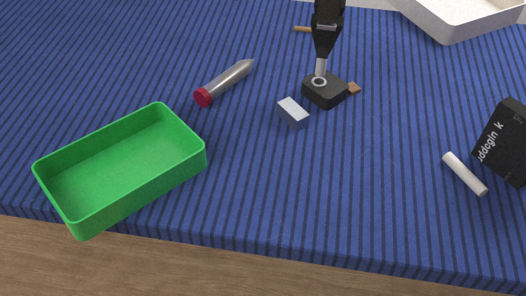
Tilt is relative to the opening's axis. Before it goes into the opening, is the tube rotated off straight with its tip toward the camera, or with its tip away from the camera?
It's rotated with its tip away from the camera.

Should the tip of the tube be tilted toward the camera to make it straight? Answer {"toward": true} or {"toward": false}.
{"toward": true}

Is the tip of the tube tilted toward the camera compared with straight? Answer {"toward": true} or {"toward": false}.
{"toward": false}
